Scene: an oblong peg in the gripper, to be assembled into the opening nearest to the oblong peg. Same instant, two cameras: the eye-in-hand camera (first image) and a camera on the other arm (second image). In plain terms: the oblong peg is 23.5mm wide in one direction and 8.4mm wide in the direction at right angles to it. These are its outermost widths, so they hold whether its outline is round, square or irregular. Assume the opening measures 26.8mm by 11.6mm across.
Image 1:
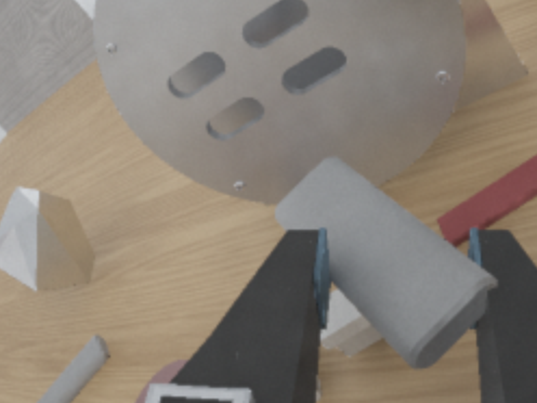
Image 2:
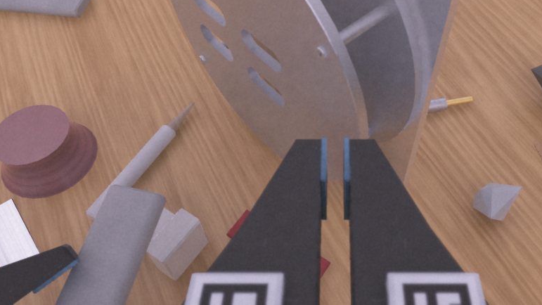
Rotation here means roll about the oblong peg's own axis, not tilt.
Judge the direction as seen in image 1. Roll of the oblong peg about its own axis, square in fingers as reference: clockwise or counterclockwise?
Counterclockwise

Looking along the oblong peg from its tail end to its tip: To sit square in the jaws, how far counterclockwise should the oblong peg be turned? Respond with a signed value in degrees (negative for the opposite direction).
-33

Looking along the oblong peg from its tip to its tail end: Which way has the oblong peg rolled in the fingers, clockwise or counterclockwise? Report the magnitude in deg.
Clockwise, 33°

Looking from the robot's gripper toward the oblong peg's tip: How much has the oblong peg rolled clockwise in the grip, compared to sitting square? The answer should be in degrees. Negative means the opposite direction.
-33
